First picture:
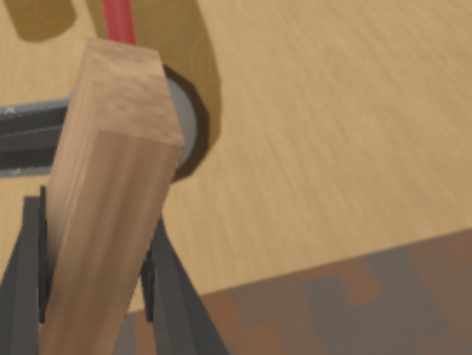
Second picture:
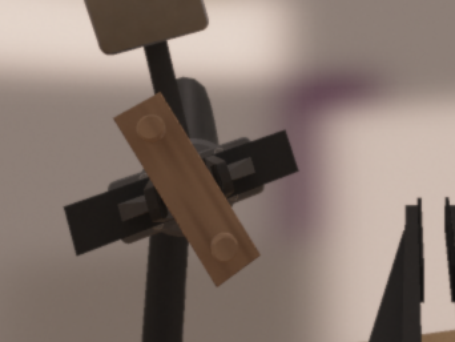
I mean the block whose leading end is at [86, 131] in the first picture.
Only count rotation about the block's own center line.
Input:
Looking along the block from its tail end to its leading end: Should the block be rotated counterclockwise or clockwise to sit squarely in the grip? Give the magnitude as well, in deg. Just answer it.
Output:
13.9 degrees counterclockwise
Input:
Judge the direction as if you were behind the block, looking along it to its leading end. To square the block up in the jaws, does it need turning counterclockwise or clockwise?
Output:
counterclockwise
